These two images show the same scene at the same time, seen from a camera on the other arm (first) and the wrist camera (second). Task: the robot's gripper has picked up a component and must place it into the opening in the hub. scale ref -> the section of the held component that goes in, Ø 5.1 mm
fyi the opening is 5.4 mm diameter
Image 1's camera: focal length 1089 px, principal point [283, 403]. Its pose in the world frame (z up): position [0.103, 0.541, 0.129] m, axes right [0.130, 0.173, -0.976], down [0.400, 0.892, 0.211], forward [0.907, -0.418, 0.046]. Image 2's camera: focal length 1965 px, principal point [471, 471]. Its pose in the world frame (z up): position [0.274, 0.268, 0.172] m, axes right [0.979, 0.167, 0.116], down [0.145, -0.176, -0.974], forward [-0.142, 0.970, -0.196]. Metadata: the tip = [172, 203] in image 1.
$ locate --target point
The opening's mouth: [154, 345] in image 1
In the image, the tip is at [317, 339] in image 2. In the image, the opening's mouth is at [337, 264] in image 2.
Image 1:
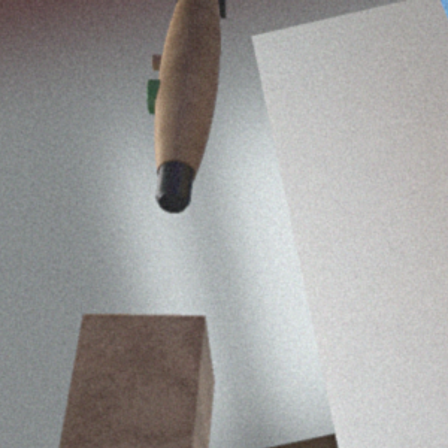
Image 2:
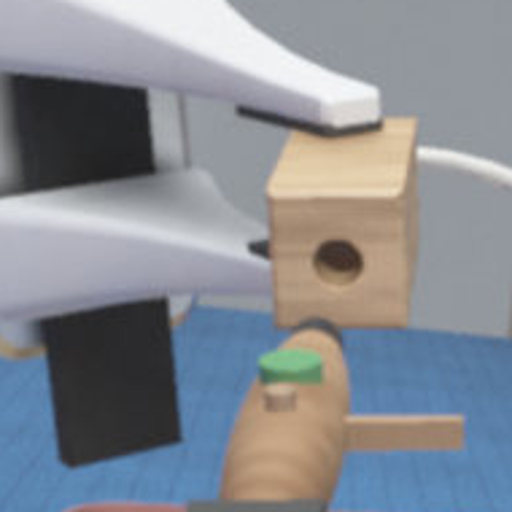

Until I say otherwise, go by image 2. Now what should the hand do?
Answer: It's lined up and straight, so guide it straight in.
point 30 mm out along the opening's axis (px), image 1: [175, 179]
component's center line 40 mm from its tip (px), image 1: [196, 24]
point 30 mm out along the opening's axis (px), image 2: [312, 355]
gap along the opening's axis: 25.3 mm
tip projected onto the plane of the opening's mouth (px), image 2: [337, 264]
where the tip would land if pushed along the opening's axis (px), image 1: [154, 345]
